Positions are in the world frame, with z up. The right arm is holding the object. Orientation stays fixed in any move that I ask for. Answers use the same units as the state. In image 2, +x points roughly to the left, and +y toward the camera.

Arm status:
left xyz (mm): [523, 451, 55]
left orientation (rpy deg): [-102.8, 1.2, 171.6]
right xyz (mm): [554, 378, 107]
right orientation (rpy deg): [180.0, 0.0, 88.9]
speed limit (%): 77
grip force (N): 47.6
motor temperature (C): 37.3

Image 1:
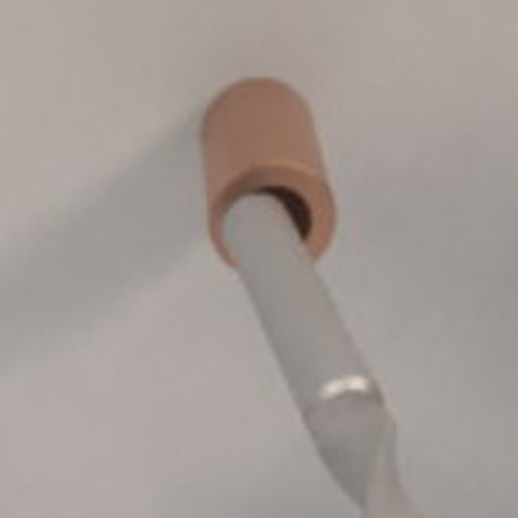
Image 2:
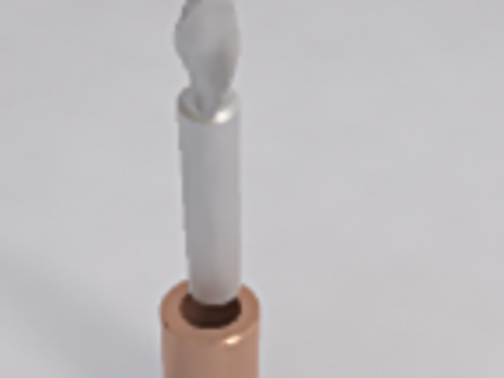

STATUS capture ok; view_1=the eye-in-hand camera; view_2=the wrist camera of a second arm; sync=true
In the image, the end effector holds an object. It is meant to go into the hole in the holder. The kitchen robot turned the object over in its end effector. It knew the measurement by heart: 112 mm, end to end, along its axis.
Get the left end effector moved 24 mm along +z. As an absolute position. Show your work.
Now at [523, 451, 55]
Move by [0, 0, 24]
x: 523 + 0 = 523
y: 451 + 0 = 451
z: 55 + 24 = 79
=> [523, 451, 79]
